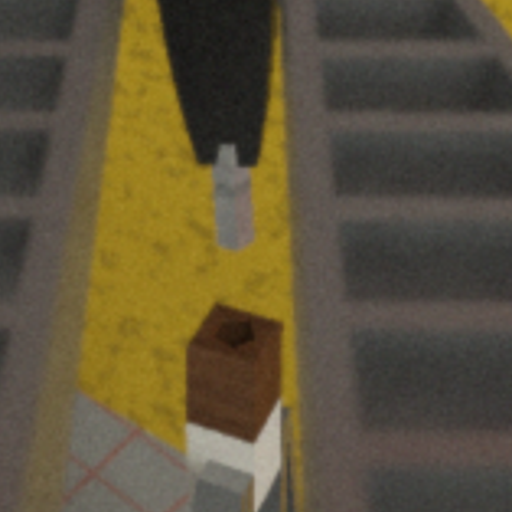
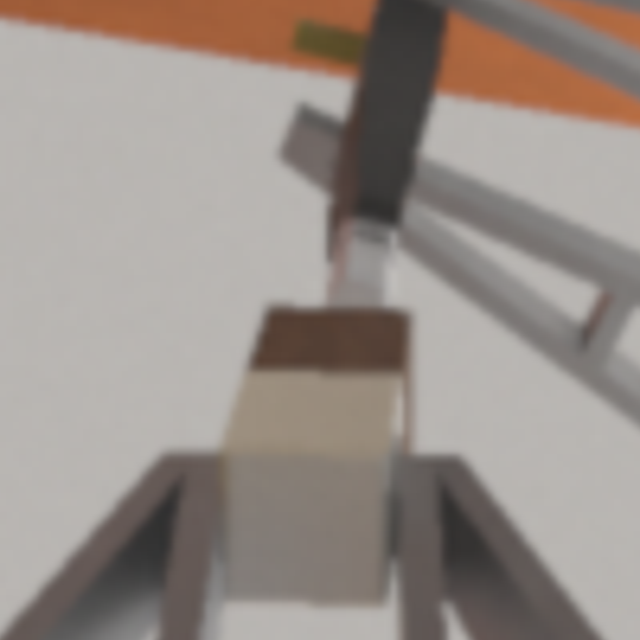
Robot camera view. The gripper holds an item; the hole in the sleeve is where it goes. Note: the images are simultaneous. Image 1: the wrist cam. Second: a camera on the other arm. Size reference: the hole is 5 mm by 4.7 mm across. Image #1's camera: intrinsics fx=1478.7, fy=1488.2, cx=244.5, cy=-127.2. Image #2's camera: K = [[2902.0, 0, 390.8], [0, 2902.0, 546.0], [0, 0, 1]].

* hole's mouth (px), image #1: x=235, y=332
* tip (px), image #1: x=235, y=240
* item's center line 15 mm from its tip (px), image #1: x=227, y=126
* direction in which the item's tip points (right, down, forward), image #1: [0.05, 0.93, 0.37]
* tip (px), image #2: x=358, y=307
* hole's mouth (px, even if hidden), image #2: x=340, y=376
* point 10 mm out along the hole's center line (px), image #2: x=353, y=324
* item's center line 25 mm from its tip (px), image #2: x=378, y=175
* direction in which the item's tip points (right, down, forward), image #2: [-0.05, 0.45, -0.89]
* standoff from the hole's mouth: 13 mm
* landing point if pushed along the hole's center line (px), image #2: x=341, y=376
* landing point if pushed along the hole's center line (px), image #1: x=234, y=332

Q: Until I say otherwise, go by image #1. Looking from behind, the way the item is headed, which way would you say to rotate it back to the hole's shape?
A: Clockwise.

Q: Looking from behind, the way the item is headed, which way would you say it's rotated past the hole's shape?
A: Counterclockwise.

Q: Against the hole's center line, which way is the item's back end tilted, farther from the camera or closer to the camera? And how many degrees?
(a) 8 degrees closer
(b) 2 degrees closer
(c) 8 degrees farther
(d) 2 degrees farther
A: d

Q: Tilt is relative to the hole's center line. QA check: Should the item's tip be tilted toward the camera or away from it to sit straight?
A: The tip should be tilted 2° away from the camera.

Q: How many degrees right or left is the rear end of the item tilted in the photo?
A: 3° left.

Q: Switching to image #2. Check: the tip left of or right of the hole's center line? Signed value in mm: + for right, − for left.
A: 0
